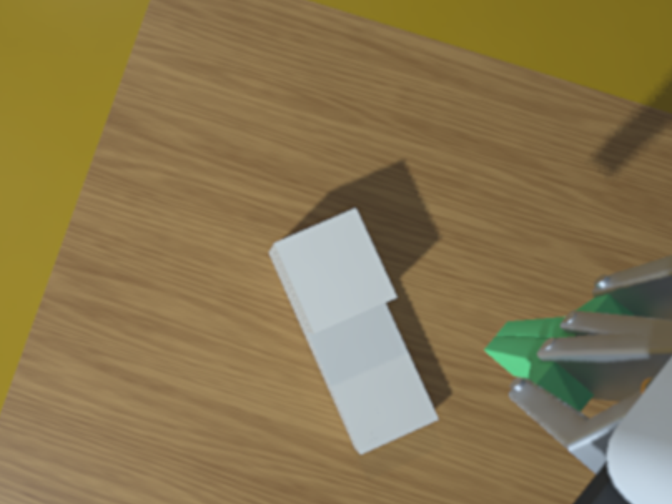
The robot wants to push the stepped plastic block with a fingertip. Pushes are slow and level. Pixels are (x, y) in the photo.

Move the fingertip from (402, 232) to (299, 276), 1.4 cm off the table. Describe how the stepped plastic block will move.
It slides, and turns counterclockwise by about 35° (seen from above).
